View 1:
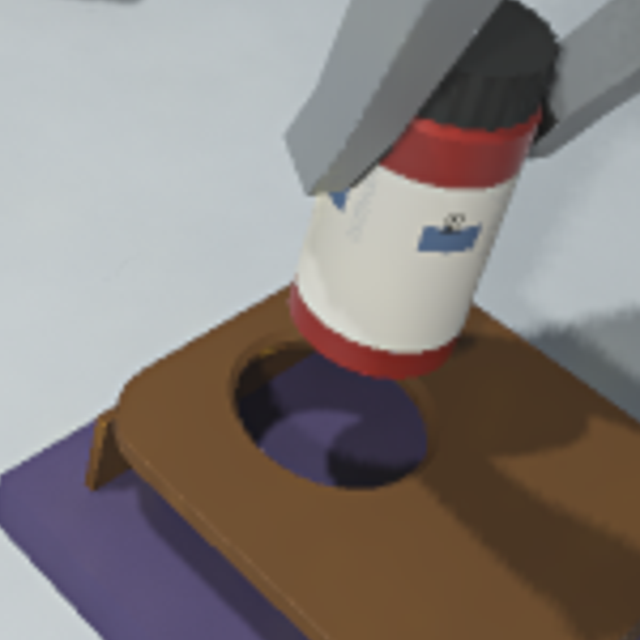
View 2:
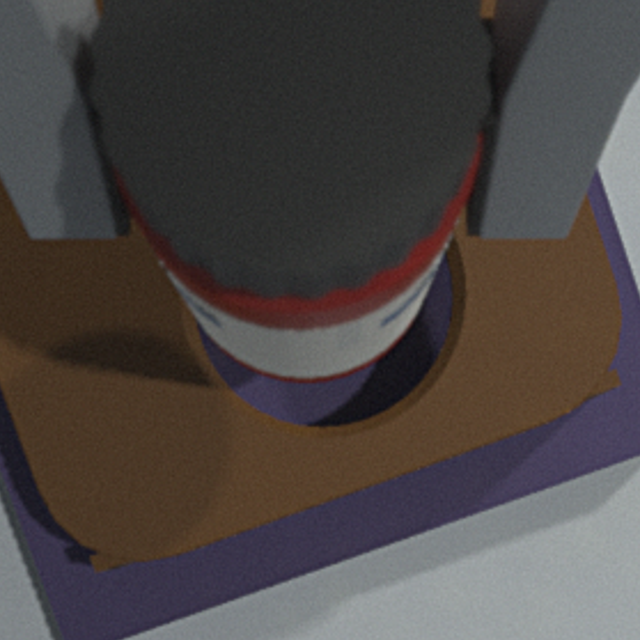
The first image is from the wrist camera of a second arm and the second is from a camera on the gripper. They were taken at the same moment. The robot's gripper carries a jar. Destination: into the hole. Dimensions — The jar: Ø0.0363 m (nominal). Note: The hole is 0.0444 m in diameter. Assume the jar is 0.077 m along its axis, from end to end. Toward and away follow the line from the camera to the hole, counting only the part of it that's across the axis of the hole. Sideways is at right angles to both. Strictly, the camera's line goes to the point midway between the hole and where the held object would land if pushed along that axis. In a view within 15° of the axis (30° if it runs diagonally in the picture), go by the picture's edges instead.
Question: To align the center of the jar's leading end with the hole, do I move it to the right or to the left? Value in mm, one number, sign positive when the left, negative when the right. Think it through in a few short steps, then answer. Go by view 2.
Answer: Lower end at (305, 260), hole at (323, 293)
Gap along the axis ≈ 25.0 mm
Pushed straight in, it lands at (308, 292)
Its miss has a component of 14.7 px to the left
Scale that way ≈ 5.93 px/mm
Offset = 14.7 / 5.93 = 2.5 mm
So: -2.5
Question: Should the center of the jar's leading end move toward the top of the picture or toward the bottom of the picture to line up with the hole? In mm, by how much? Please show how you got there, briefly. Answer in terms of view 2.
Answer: Lower end at (305, 260), hole at (323, 293)
Gap along the axis ≈ 25.0 mm
Pushed straight in, it lands at (308, 292)
Its miss has a component of 0.9 px toward the top of the picture
Scale that way ≈ 6.03 px/mm
Offset = 0.9 / 6.03 = 0.1 mm
So: Down, 0.1 mm
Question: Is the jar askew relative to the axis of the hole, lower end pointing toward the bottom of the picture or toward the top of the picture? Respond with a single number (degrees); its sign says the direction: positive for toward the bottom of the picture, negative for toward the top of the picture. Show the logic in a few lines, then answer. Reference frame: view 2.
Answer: Lower end at (305, 260)
50 mm back along its center line: (298, 162)
If it were straight, that would be at (298, 160)
The difference has a component of 2.0 px toward the bottom of the picture
At about 9.54 px/mm, that's 2.0 / 9.54 = 0.2 mm
Its tail end leans asin(0.2 / 50) = 0° that way
So: 0
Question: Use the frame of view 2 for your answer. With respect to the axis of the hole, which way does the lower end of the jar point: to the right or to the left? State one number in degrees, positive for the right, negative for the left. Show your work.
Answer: Lower end at (305, 260)
50 mm back along its center line: (298, 162)
If it were straight, that would be at (298, 160)
The difference has a component of 0.1 px to the right
At about 9.31 px/mm, that's 0.1 / 9.31 = 0.0 mm
Its tail end leans asin(0.0 / 50) = 0° that way
So: 0
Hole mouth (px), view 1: (333, 404)
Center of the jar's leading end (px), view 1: (369, 323)
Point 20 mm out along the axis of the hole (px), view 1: (354, 341)
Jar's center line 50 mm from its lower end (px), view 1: (429, 139)
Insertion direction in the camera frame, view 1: [-0.12, 0.82, 0.56]
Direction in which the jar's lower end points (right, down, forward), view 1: [-0.12, 0.82, 0.56]
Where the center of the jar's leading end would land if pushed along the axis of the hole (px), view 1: (343, 402)
